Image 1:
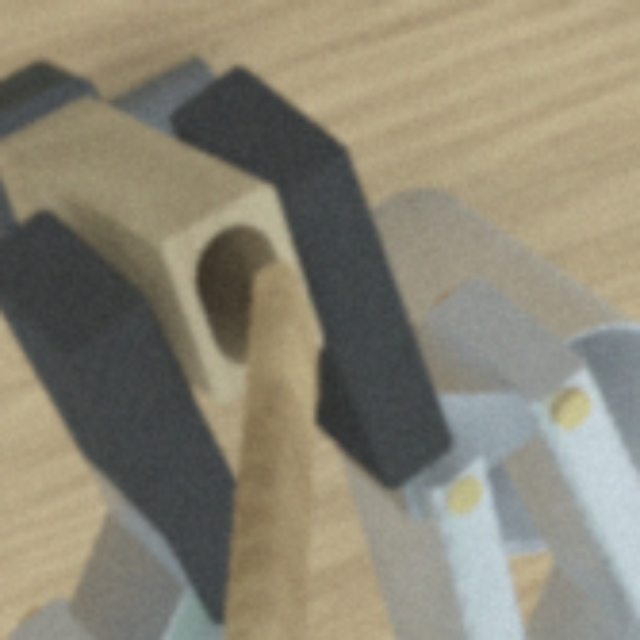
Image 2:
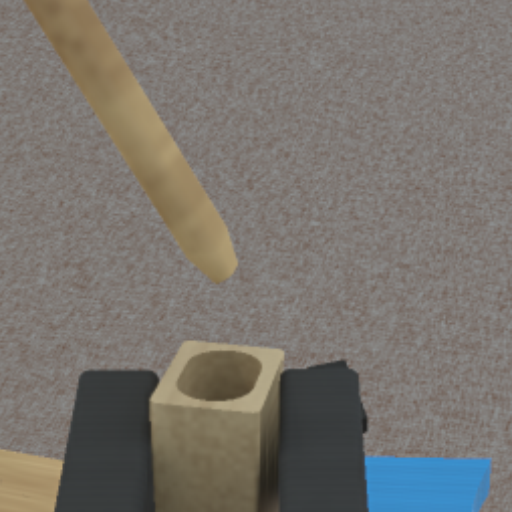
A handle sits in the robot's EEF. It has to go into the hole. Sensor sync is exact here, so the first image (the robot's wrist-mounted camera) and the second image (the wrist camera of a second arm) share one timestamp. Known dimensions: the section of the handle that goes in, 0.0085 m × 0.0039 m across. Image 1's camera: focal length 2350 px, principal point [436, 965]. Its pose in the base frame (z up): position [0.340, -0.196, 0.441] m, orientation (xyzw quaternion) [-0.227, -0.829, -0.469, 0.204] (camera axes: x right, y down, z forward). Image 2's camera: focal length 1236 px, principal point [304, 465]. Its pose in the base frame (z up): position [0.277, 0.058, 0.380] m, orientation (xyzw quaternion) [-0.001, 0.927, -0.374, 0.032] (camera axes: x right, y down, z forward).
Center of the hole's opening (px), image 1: [244, 296]
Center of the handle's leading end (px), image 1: [287, 288]
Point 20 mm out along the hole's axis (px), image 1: [361, 362]
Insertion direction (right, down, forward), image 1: [-0.54, -0.47, 0.69]
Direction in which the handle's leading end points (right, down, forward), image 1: [-0.02, -0.68, 0.73]
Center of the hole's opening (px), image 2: [219, 374]
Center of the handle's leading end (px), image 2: [226, 273]
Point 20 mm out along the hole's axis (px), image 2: [220, 197]
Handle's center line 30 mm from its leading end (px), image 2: [69, 21]
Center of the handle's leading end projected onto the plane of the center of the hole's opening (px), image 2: [226, 359]
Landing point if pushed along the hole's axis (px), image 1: [229, 256]
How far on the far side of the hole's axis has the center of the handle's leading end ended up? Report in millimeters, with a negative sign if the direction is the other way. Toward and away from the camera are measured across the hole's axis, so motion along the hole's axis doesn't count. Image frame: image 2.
4.0
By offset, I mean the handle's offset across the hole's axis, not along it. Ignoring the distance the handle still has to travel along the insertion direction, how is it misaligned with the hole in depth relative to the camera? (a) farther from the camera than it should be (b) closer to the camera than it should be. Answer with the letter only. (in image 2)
a
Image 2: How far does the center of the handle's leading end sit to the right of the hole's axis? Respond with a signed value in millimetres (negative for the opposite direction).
0.7
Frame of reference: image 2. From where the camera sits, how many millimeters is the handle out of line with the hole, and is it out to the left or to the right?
0.7 mm, to the right
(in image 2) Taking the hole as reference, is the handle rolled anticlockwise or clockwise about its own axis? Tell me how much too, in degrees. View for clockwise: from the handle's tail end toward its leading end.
Anticlockwise, 1.5°
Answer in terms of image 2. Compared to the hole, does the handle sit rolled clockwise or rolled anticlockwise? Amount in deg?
Anticlockwise, 1.5°
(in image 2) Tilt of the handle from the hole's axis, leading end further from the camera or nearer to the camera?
Nearer
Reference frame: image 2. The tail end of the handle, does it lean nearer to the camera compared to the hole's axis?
No
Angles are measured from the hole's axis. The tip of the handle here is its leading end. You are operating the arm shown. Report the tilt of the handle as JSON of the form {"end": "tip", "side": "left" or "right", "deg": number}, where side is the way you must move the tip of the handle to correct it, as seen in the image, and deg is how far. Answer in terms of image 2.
{"end": "tip", "side": "left", "deg": 32.1}
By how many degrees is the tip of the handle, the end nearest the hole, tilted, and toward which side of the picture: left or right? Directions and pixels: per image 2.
32.1° to the right
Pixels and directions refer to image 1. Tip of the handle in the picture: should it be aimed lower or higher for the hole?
lower
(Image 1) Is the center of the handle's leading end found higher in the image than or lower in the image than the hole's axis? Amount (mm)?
Higher, 2.4 mm
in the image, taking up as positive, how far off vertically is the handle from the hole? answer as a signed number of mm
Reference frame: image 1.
+2.4 mm
